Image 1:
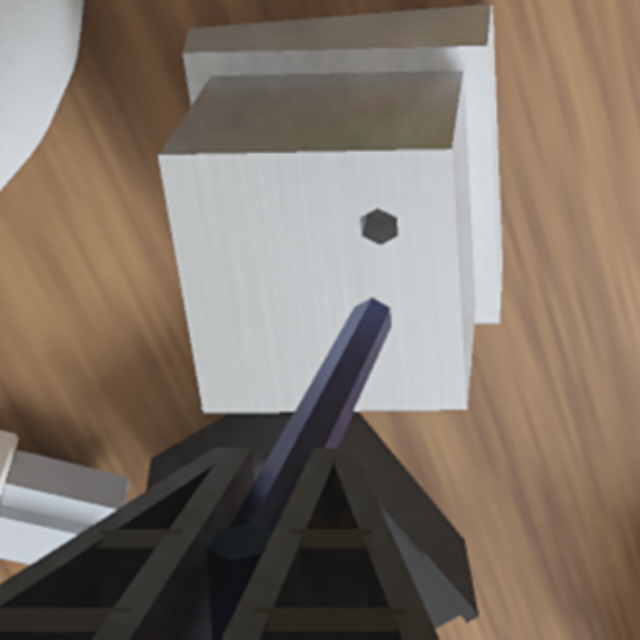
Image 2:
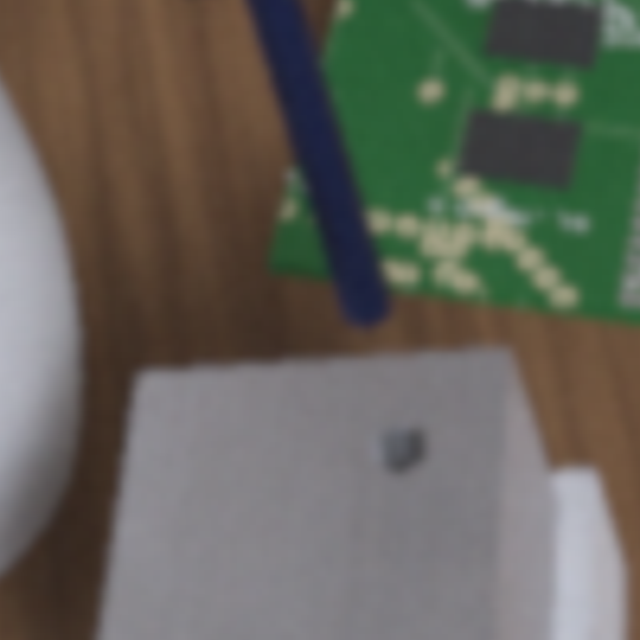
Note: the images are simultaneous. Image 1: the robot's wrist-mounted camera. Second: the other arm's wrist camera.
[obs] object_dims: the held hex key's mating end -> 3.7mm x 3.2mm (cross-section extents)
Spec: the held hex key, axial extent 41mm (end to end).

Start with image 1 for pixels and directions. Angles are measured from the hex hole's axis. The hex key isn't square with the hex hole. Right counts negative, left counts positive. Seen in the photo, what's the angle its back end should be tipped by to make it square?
-6°
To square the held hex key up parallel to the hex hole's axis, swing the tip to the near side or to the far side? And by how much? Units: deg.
near side, 12°
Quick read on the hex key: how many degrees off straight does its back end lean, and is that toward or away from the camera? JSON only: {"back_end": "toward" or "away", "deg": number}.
{"back_end": "toward", "deg": 12}
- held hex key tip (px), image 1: (373, 316)
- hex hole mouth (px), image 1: (379, 226)
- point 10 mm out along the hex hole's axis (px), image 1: (366, 280)
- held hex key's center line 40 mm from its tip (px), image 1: (240, 577)
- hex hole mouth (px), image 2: (400, 448)
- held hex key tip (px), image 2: (370, 313)
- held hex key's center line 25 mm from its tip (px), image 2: (277, 12)
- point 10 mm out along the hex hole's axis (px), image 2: (369, 367)
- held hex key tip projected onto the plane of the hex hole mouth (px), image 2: (419, 446)
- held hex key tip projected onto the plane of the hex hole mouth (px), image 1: (393, 226)
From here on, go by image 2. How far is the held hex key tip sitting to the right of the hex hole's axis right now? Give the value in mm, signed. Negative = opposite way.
1
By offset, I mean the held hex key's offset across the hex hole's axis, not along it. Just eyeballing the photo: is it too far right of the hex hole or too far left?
It's too far right.
